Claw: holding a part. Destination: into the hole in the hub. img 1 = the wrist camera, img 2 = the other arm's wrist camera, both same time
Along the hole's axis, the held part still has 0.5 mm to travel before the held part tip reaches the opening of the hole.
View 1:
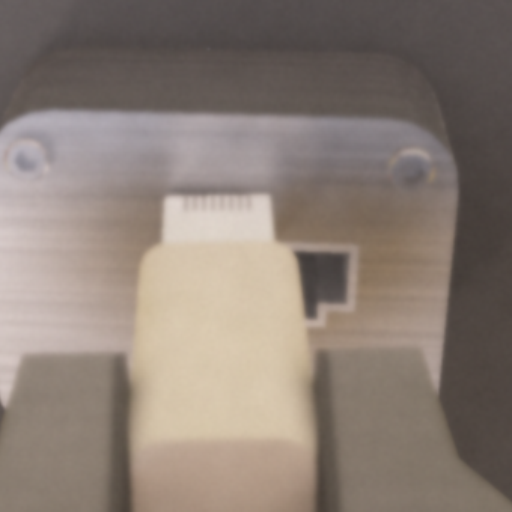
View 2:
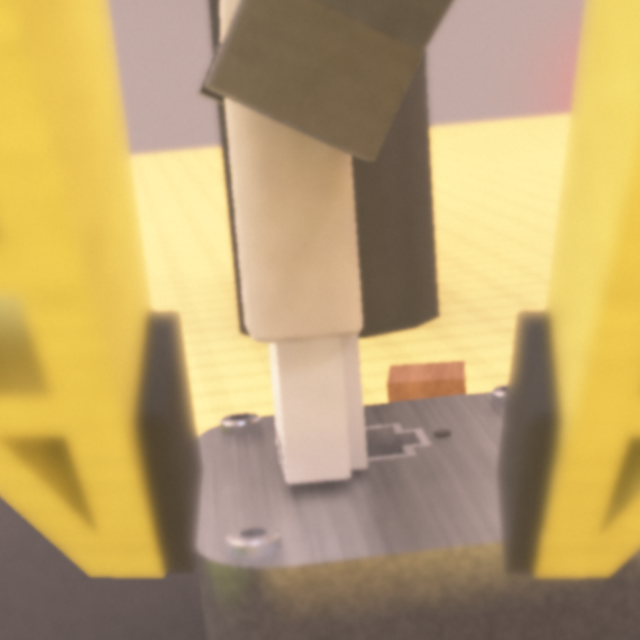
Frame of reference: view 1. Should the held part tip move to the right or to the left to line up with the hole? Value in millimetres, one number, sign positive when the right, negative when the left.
+9
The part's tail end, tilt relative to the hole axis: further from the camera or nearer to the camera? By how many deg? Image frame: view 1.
Further, 1°
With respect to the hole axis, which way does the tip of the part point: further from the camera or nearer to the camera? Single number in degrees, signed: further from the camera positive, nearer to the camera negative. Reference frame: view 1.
-1
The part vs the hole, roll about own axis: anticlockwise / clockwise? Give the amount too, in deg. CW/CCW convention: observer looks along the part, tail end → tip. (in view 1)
Anticlockwise, 2°
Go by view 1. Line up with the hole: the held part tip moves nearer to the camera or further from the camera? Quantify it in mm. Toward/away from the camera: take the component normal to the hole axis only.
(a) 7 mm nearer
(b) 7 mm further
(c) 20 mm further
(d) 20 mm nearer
b
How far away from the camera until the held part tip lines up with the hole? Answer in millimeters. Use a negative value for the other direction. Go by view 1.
+7
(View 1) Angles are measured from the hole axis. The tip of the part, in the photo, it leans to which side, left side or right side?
left
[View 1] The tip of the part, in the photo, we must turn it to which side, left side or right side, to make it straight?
right
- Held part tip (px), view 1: (217, 221)
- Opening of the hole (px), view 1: (296, 276)
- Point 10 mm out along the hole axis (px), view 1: (297, 320)
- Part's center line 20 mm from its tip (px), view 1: (219, 312)
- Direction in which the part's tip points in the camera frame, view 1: [0.01, -0.47, 0.88]
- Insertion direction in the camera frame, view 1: [0.06, -0.45, 0.89]
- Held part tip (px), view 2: (313, 469)
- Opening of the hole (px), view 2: (369, 443)
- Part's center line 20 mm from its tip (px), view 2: (298, 282)
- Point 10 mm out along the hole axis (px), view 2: (362, 357)
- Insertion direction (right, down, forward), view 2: [0.08, 0.95, 0.29]
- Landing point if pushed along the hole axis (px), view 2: (314, 473)
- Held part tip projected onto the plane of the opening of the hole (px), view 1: (217, 219)
